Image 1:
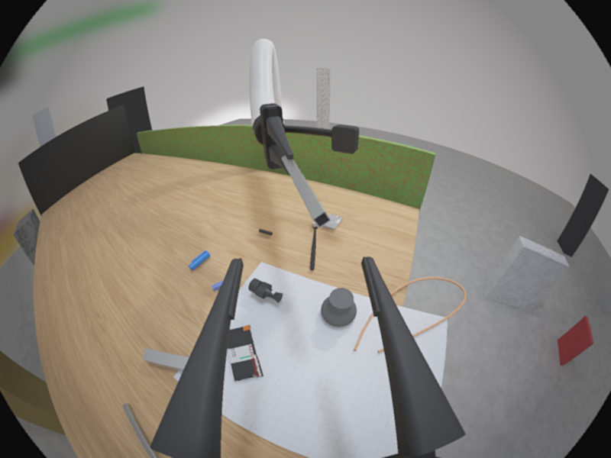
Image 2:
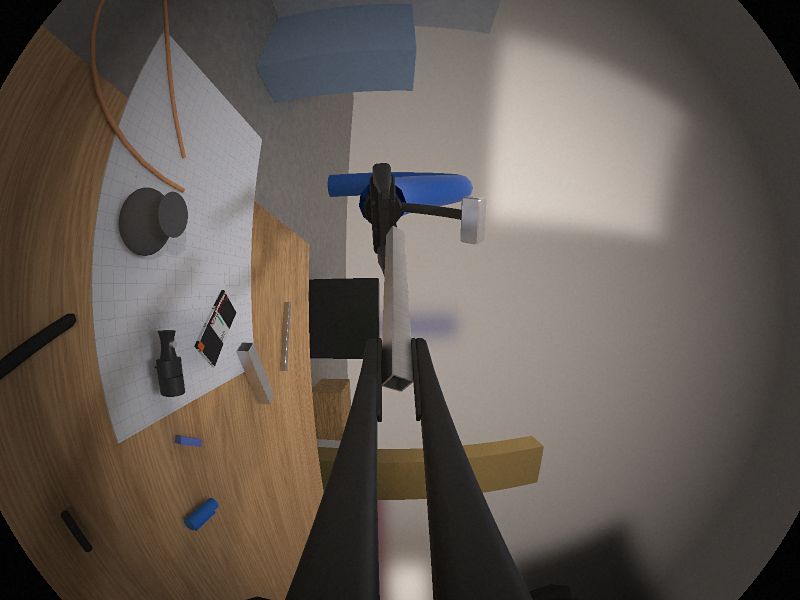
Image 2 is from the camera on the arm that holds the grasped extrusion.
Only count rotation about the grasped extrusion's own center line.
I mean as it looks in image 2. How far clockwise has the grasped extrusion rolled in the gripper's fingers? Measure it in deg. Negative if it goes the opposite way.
30

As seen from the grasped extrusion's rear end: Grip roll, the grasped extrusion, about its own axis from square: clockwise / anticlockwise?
clockwise

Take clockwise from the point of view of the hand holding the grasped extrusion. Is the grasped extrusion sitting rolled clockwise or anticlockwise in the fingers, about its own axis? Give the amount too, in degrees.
30° clockwise

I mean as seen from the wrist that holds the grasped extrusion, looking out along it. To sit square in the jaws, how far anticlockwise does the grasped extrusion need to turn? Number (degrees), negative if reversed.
30
